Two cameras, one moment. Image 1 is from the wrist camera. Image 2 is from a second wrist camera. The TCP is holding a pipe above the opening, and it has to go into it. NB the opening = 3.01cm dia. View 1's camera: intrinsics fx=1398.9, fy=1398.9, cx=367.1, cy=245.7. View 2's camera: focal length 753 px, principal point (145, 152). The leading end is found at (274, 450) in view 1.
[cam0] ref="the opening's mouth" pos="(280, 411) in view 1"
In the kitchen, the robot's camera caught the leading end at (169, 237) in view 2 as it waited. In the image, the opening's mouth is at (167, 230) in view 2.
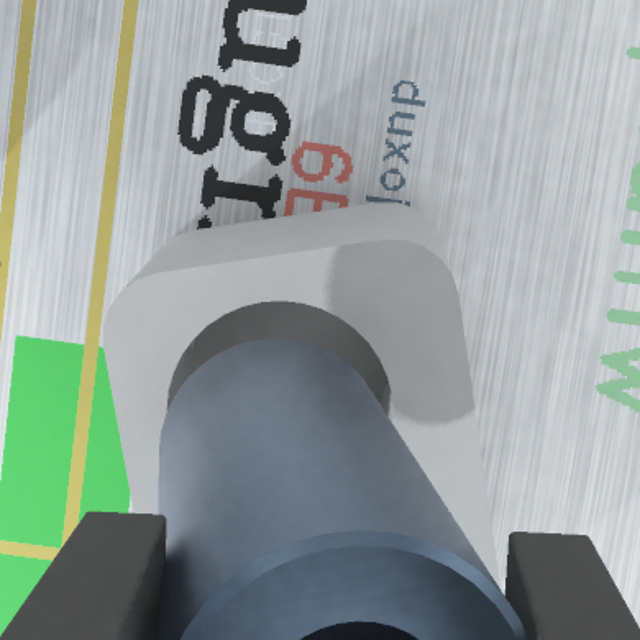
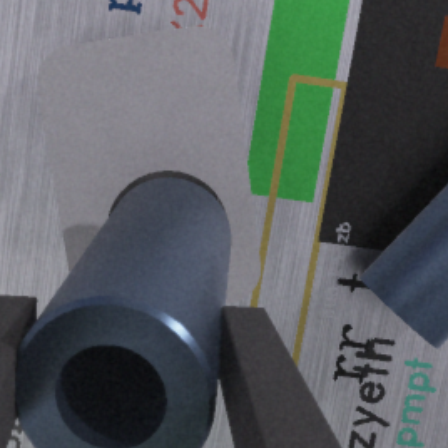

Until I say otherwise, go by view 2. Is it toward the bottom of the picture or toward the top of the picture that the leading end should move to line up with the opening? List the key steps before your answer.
Leading end at (169, 237), opening at (167, 230)
Gap along the axis ≈ 12.1 mm
Pushed straight in, it lands at (167, 224)
Its miss has a component of 6.1 px toward the top of the picture
Scale that way ≈ 3.95 px/mm
Offset = 6.1 / 3.95 = 1.5 mm
Answer: Down

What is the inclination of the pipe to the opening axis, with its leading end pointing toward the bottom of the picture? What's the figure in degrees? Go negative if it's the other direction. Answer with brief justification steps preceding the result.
Leading end at (169, 237)
50 mm back along its center line: (136, 326)
If it were straight, that would be at (180, 319)
The difference has a component of 8.4 px toward the bottom of the picture
At about 5.78 px/mm, that's 8.4 / 5.78 = 1.5 mm
Its back end leans asin(1.5 / 50) = 2° that way, so its leading end points toward the top of the picture
Answer: -2
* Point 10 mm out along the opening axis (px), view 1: (275, 433)
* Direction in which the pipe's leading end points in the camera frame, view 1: [-0.15, -0.13, 0.98]
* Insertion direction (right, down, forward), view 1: [0.00, -0.16, 0.99]
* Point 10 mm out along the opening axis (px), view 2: (168, 241)
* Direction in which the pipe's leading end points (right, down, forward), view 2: [0.14, -0.18, 0.97]
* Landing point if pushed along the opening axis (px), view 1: (279, 423)
